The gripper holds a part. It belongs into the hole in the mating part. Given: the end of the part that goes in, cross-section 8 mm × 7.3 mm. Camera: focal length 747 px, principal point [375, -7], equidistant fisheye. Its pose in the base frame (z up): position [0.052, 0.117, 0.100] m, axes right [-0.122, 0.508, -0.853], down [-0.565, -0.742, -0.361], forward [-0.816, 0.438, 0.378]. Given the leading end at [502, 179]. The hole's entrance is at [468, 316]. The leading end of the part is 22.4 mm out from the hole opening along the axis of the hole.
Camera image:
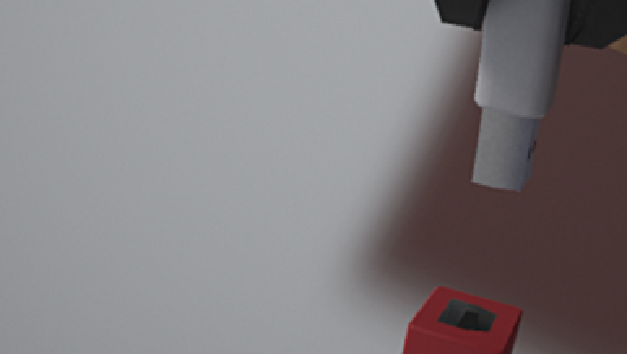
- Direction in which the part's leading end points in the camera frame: [-0.10, 0.98, 0.18]
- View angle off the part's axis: 67°
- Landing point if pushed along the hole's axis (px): [473, 307]
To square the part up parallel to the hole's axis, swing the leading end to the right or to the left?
Left
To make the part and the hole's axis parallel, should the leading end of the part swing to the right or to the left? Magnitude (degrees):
2° left
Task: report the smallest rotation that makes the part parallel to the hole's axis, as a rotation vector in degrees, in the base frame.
[-1, 0, 5]
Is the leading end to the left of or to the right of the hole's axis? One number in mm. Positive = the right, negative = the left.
+0.5
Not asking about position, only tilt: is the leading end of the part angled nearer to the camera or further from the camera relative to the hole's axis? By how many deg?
5° further
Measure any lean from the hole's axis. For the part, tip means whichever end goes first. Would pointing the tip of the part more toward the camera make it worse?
No
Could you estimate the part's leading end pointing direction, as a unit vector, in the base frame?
[-0.69, -0.70, -0.20]
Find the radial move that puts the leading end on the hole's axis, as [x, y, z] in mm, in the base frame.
[2.7, -2.1, -0.2]
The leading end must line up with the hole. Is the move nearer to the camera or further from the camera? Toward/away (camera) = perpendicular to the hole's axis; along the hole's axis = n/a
Nearer
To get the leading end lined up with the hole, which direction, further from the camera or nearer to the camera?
Nearer
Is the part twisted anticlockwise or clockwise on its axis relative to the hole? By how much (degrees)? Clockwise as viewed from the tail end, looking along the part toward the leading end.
2° clockwise
